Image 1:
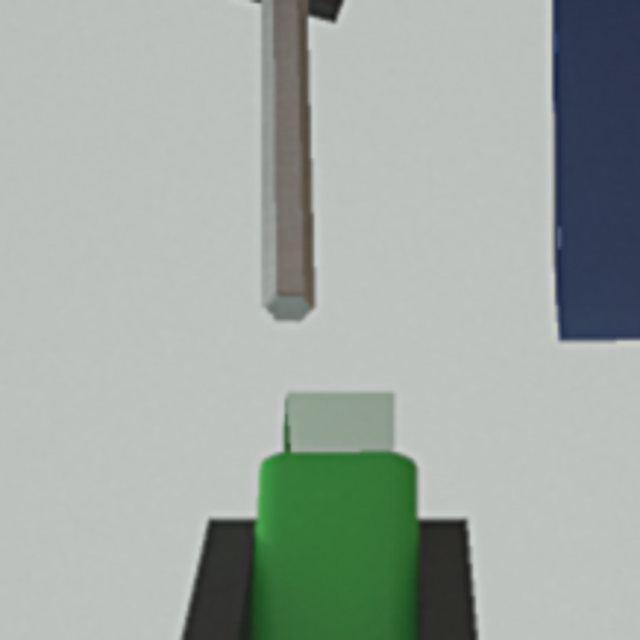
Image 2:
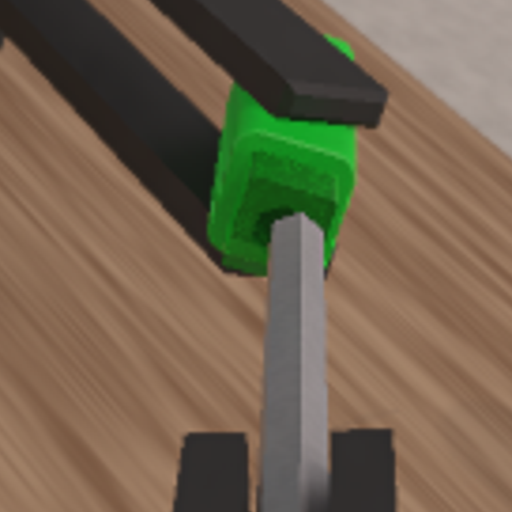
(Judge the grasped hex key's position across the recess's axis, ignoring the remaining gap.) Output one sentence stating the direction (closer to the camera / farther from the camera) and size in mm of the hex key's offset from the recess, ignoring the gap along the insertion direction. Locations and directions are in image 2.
The hex key is 3.9 mm closer to the camera.
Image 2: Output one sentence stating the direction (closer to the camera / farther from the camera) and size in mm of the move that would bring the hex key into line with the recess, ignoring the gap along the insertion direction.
Move it 3.9 mm farther from the camera.
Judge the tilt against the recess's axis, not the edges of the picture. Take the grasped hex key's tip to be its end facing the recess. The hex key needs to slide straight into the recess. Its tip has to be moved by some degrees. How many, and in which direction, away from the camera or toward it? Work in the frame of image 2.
3 degrees, toward the camera.
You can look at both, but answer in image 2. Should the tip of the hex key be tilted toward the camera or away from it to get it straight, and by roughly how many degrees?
Toward the camera, 3°
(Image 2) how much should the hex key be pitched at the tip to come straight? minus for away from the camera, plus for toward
+3°
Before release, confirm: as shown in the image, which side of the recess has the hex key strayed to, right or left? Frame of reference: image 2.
Right
